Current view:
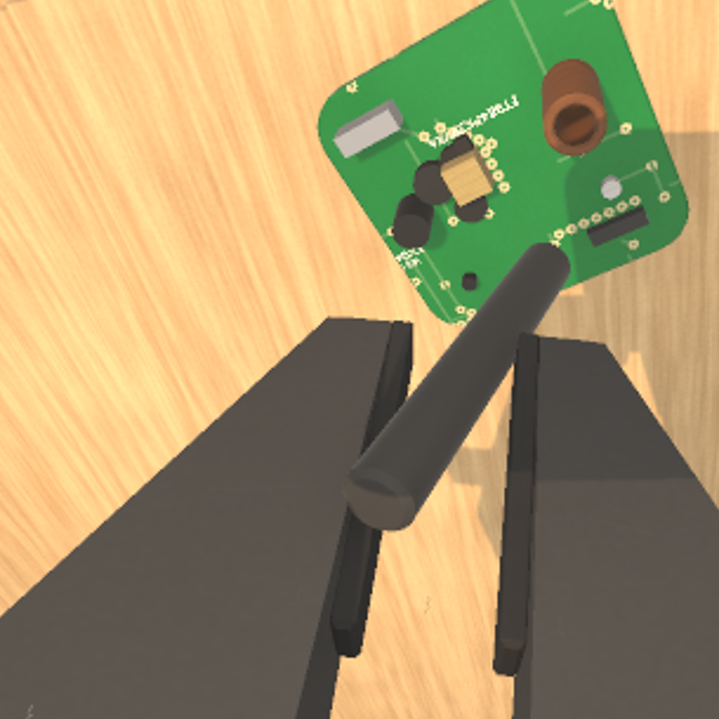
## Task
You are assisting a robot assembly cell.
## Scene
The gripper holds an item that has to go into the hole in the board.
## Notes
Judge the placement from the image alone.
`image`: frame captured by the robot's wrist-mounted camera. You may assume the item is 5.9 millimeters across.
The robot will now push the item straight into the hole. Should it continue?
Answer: No. Tilt the item's back end 17 degrees to the right and 9 degrees further from the camera, pivoting on its tip. Move the item 5 mm to the right and 1 mm nearer to the camera. Then push it straight in.
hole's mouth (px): (575, 126)
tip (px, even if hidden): (546, 264)
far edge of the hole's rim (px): (576, 146)
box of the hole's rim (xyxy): [554, 105, 596, 146]
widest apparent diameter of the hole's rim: 43 px
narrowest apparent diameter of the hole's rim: 40 px
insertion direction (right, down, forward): [0.08, -0.65, 0.75]
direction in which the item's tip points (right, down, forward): [0.38, -0.53, 0.76]
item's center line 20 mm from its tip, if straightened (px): (551, 372)
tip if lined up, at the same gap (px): (591, 248)
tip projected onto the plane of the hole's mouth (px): (541, 141)
